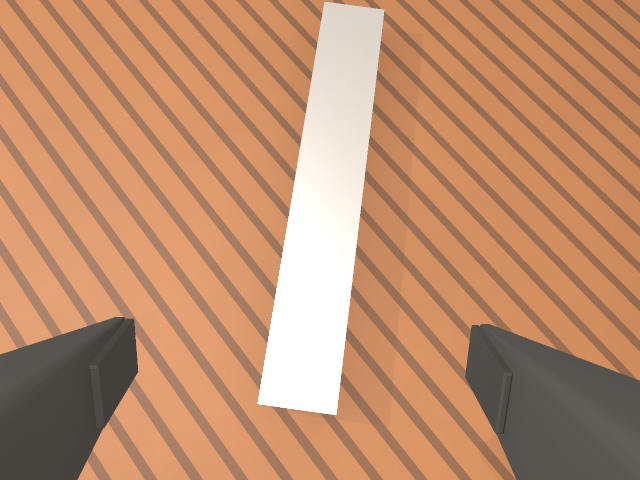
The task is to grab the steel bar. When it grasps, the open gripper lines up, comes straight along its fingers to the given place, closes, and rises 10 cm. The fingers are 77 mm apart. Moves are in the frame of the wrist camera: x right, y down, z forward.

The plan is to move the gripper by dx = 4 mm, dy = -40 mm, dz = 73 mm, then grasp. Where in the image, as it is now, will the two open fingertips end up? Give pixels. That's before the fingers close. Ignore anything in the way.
(215, 198) and (421, 203)

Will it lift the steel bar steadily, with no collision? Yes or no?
No
